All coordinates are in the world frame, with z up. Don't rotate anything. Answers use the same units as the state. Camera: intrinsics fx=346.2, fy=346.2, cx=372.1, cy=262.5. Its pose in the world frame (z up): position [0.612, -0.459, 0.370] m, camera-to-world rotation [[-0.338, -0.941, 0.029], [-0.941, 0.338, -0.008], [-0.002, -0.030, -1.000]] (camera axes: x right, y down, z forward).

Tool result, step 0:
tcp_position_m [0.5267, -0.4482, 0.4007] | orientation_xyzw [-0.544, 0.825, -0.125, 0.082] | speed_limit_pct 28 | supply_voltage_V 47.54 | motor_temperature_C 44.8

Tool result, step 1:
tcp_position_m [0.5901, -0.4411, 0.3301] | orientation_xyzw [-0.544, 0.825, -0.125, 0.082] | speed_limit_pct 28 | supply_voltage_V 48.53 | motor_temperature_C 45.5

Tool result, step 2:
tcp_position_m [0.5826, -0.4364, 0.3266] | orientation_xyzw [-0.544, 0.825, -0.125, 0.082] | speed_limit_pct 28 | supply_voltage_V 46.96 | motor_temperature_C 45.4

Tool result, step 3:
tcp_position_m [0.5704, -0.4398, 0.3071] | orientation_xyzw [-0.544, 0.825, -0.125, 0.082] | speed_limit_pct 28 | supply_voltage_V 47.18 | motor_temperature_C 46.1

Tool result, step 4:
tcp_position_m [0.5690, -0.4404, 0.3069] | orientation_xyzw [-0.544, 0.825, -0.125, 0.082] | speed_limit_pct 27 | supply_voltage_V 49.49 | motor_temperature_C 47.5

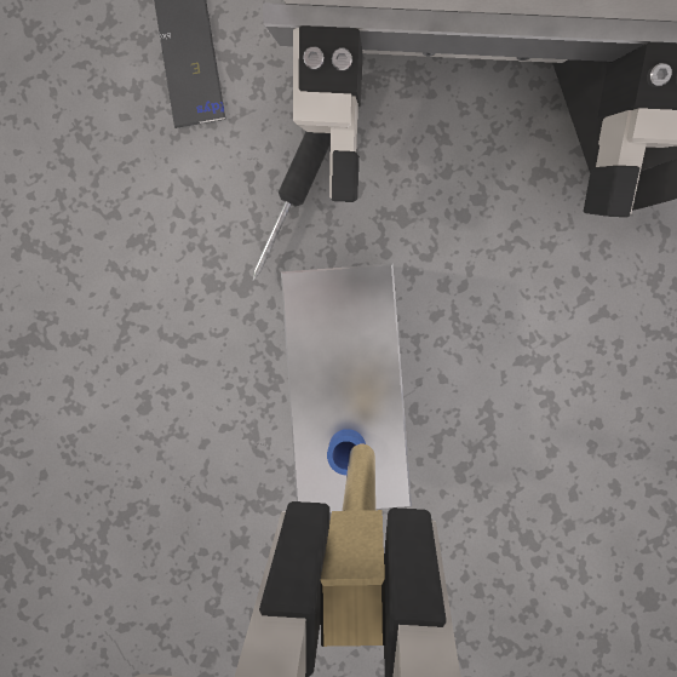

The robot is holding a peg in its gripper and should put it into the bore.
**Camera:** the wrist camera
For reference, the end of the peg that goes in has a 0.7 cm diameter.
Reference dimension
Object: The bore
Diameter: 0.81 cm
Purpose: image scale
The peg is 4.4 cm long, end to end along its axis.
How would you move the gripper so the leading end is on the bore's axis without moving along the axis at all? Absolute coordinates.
[0.5671, -0.4345, 0.3069]

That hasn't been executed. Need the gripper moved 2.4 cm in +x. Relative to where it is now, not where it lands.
[0.0240, 0.0000, 0.0000]

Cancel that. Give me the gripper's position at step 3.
[0.5704, -0.4398, 0.3071]
